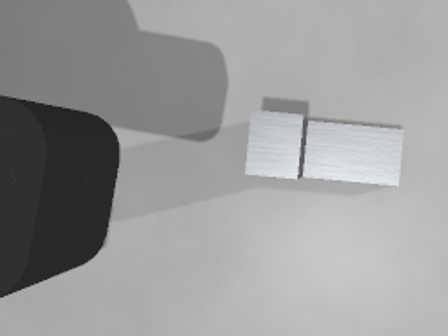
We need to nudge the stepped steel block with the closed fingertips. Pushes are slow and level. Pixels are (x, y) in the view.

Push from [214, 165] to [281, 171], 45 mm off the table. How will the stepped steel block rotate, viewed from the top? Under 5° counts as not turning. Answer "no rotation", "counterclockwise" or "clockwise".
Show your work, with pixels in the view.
In the view, it goes mostly right.
The center of mass is at [307, 148].
The push's line passes below the center of mass.
Pushing right, below the center of mass, turns it counterclockwise.
Answer: counterclockwise
